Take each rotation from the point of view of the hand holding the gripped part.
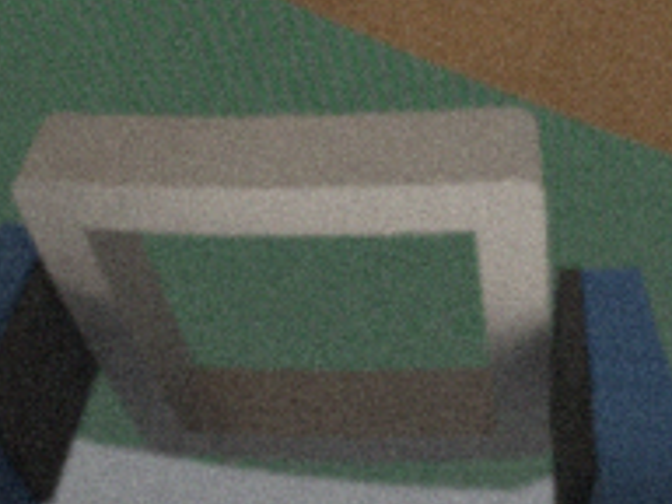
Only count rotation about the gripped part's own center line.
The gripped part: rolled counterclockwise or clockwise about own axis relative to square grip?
Counterclockwise
